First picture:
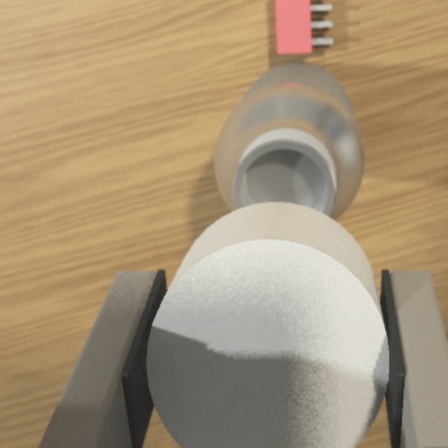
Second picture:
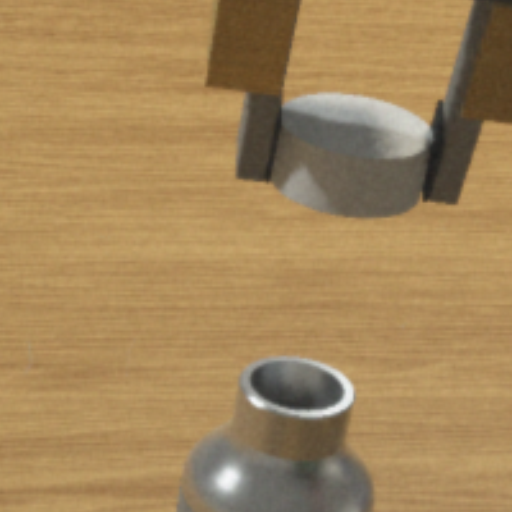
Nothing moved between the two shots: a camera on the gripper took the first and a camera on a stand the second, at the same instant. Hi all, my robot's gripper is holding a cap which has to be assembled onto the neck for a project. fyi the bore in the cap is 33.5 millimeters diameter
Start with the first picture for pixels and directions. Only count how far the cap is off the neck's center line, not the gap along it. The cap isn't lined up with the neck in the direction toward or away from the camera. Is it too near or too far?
Too near

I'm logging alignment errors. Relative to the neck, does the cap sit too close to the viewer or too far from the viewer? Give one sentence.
It sits too close to the viewer.

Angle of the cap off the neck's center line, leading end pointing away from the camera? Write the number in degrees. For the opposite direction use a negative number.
0
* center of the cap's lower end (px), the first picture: (275, 303)
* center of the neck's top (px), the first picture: (283, 192)
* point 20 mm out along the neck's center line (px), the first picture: (279, 220)
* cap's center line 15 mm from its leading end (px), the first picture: (268, 357)
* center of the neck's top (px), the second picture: (297, 385)
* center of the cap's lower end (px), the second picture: (344, 184)
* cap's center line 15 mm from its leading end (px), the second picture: (355, 128)
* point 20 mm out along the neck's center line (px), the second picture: (309, 320)
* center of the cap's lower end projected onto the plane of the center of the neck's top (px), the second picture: (305, 385)
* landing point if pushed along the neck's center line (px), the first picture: (291, 191)

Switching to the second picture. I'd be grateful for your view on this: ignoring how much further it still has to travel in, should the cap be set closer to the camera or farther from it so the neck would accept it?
closer

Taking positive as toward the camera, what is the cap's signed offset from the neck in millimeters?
-0.6 mm
